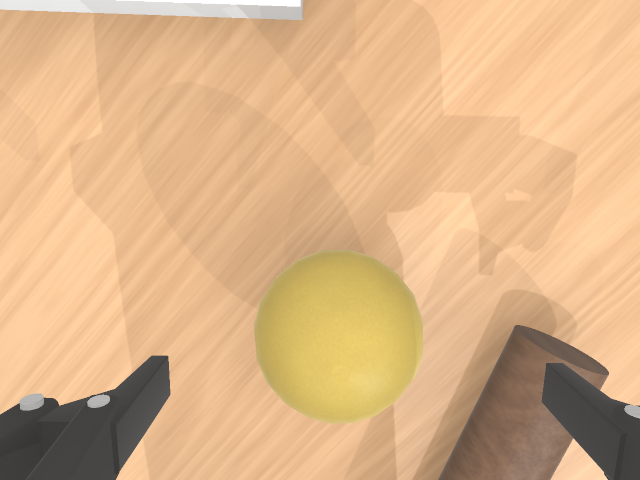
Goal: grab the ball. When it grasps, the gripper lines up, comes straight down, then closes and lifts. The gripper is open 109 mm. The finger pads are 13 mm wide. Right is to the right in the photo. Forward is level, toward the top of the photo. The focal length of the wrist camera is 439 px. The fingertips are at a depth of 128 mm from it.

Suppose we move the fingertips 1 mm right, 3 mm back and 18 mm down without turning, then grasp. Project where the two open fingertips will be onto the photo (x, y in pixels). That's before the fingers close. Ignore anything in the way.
(191, 357) and (518, 364)

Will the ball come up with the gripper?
Yes.
